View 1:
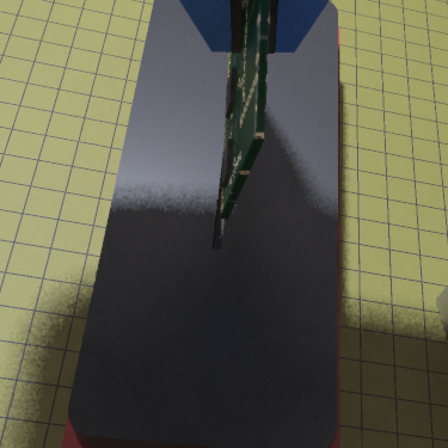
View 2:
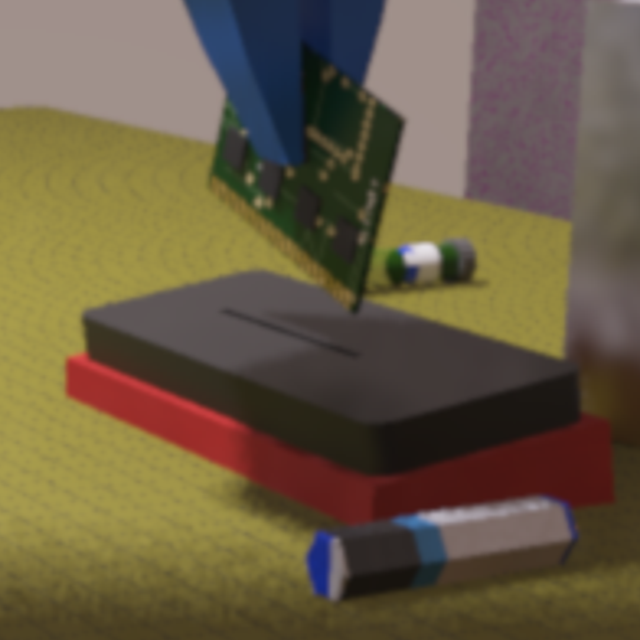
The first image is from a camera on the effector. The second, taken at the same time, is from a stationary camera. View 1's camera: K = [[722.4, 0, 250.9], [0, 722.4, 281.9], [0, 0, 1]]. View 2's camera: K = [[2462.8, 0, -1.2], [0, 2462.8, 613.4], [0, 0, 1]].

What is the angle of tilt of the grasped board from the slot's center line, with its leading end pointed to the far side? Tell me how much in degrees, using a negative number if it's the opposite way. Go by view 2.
15
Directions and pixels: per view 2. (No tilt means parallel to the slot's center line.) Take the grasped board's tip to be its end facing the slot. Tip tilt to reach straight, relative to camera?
15° toward the camera.
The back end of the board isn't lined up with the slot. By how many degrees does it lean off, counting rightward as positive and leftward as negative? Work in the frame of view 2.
+16°
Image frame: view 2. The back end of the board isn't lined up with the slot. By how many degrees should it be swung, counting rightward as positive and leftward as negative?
-16°
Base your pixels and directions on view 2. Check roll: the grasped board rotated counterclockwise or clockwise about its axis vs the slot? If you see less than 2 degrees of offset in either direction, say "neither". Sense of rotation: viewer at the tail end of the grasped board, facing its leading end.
counterclockwise
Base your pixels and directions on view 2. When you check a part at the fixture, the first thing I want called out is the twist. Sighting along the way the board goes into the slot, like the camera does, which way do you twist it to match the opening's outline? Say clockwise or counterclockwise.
clockwise
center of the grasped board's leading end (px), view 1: (230, 88)
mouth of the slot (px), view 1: (227, 147)
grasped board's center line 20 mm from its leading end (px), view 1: (244, 40)
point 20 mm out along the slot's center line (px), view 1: (230, 81)
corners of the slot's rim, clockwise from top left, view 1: (233, 63), (240, 64), (221, 247), (212, 247)
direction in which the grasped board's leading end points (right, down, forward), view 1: [-0.15, 0.19, 0.97]
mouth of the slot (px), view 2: (287, 332)
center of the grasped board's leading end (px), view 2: (280, 249)
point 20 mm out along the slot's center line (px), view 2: (279, 240)
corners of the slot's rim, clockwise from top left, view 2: (220, 311), (227, 309), (361, 354), (353, 356)
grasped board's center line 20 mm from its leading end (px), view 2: (299, 163)
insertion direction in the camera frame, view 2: [0.13, 0.93, 0.35]
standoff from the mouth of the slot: 18 mm
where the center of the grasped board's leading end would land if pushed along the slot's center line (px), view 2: (287, 332)
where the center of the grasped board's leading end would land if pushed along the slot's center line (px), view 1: (227, 148)
